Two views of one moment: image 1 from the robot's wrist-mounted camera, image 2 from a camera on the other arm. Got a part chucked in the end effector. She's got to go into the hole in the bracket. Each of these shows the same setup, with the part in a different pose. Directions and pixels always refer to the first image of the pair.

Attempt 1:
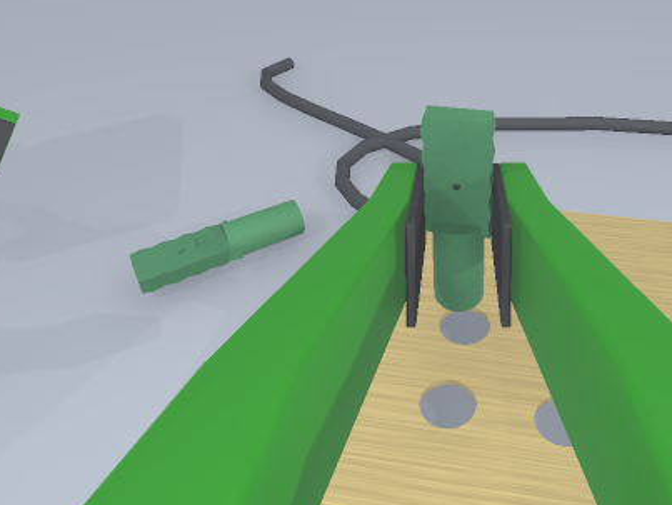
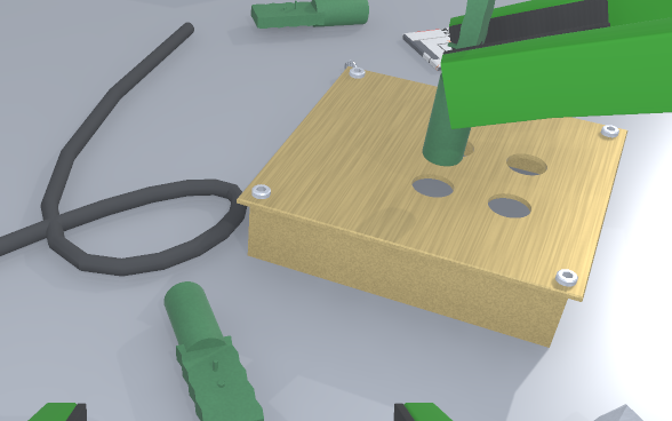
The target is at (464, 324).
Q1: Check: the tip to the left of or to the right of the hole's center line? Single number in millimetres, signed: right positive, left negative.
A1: -1.5
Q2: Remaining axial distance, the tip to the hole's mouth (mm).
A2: 11.4 mm

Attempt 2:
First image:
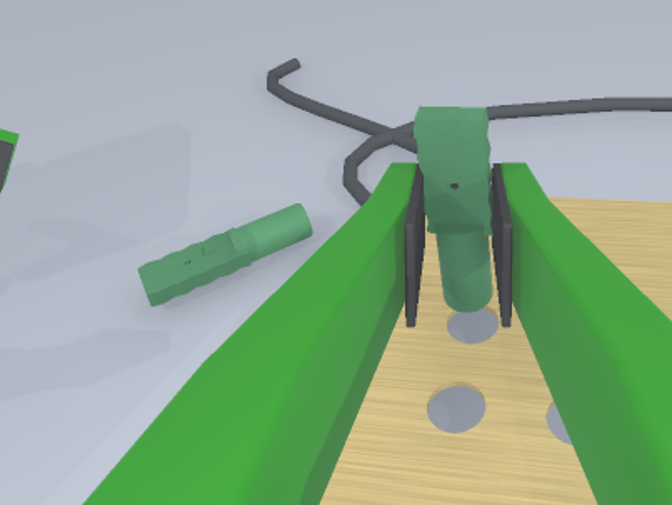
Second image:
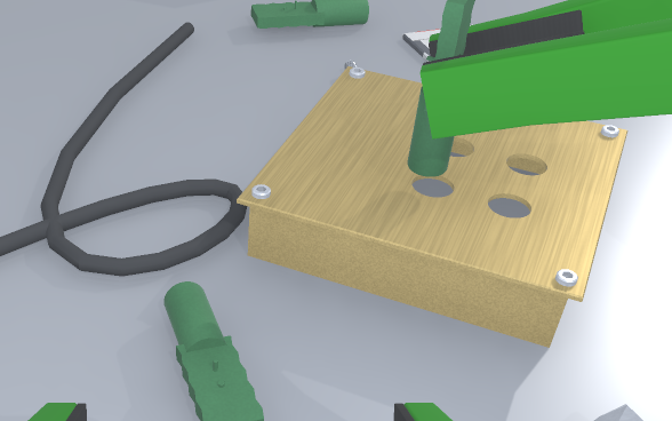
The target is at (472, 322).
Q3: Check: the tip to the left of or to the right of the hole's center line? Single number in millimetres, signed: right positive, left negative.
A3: -0.4
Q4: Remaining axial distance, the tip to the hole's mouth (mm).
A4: 6.5 mm

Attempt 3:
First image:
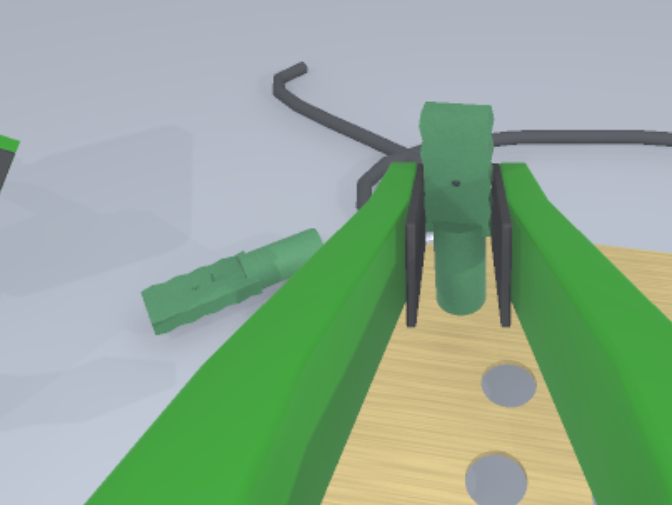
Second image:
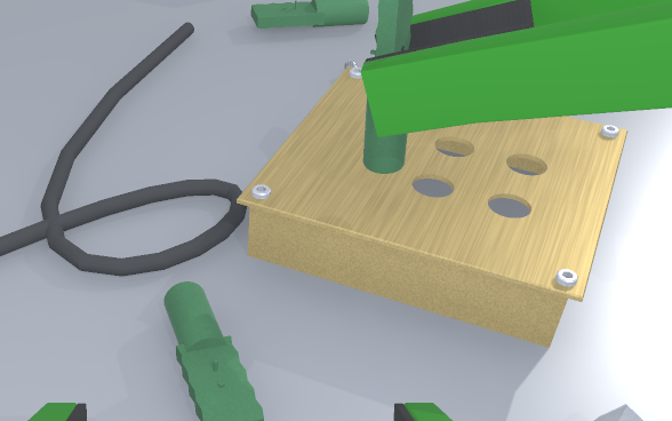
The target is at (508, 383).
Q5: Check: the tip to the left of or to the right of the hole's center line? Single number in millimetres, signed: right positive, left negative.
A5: -11.7
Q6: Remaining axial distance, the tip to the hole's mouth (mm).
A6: 11.4 mm

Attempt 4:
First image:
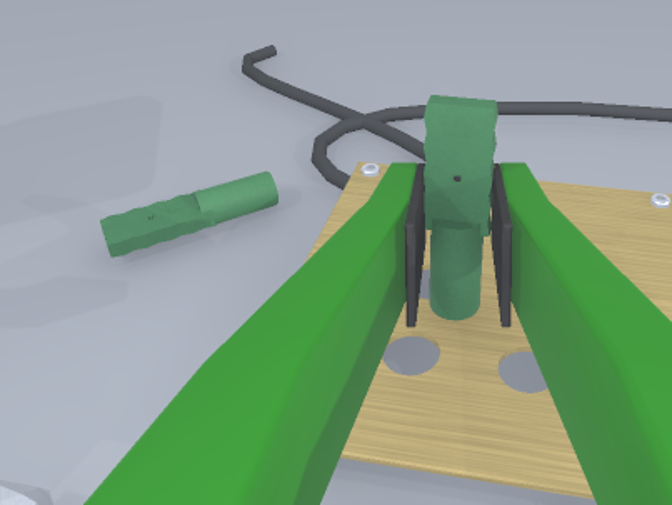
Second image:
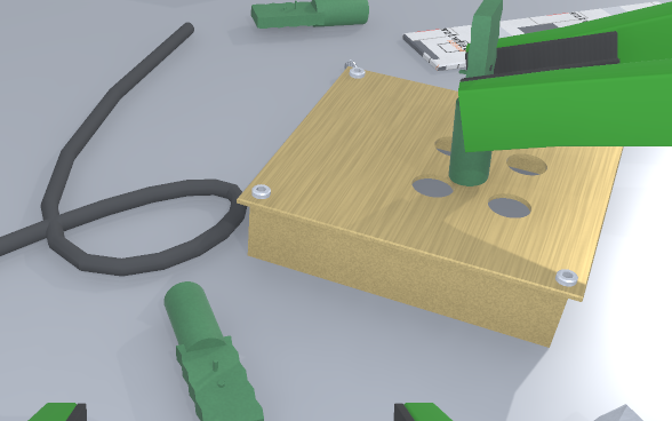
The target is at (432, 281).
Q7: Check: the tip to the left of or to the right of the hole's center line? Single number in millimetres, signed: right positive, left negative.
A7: 5.5
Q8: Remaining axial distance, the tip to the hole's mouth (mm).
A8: 1.7 mm
